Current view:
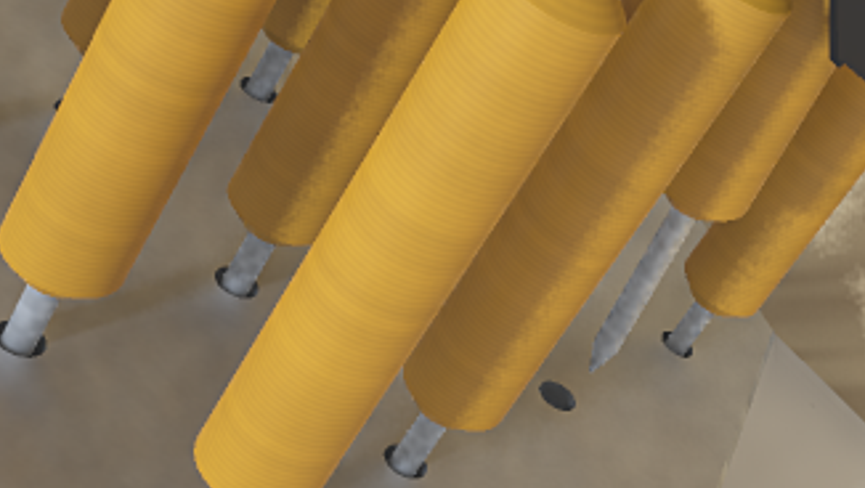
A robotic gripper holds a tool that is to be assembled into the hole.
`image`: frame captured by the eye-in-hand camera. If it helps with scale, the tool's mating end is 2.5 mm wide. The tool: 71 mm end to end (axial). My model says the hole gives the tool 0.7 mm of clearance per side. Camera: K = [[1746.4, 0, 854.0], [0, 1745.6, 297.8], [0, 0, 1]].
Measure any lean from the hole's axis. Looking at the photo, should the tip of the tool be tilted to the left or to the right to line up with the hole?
To the left.

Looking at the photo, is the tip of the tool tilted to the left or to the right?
To the right.

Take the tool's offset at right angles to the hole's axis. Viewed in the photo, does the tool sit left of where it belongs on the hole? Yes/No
No

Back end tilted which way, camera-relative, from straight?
Toward the camera.

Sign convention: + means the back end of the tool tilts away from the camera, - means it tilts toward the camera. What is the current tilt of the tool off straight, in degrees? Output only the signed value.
-8

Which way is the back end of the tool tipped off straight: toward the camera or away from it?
The back end is tipped toward the camera.
